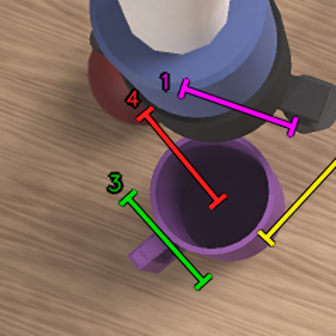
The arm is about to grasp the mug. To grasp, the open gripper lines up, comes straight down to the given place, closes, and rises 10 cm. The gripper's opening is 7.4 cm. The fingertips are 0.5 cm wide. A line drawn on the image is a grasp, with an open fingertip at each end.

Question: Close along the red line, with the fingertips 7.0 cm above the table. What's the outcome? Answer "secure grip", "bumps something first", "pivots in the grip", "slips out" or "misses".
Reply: secure grip
